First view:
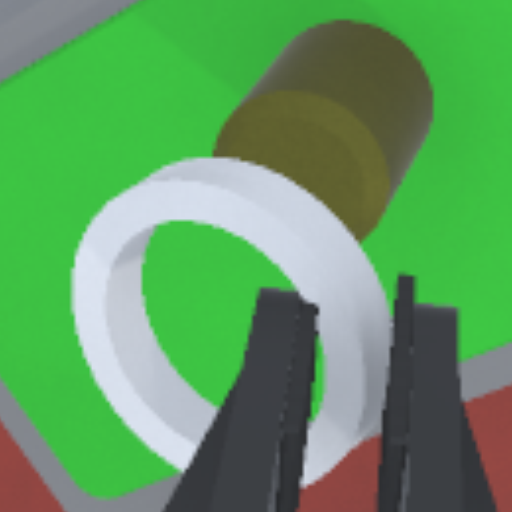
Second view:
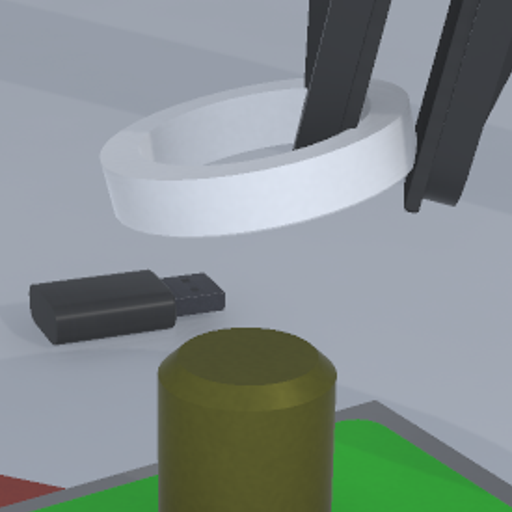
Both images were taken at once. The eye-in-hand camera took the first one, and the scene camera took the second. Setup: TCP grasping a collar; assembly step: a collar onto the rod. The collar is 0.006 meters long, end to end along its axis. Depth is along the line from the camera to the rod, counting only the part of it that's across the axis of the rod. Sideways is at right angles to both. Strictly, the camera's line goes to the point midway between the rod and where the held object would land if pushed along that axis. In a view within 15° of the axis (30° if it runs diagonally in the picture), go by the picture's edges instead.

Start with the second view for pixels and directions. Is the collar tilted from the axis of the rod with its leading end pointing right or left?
Right
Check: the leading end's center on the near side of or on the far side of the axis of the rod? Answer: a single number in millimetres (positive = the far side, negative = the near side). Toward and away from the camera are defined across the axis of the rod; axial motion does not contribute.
-3.0
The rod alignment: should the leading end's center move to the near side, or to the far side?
Far side
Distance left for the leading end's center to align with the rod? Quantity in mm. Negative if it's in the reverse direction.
+1.8
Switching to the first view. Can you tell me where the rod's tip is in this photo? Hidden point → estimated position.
[293, 184]
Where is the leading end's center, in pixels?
[246, 313]
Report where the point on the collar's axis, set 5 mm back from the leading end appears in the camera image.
[216, 336]
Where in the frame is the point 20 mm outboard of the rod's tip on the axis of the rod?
[231, 276]
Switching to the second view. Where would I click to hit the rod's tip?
[248, 355]
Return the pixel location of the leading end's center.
[269, 180]
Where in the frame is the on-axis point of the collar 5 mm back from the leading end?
[258, 133]
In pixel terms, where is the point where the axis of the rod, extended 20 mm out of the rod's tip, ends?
[251, 179]
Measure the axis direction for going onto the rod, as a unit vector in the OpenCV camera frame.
[-0.11, 0.91, 0.39]
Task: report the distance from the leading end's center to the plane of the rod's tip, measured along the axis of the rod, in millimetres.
21.1
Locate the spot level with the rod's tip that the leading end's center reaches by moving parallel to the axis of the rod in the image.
[265, 367]
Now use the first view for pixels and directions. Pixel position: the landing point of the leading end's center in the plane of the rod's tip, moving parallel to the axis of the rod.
[310, 213]
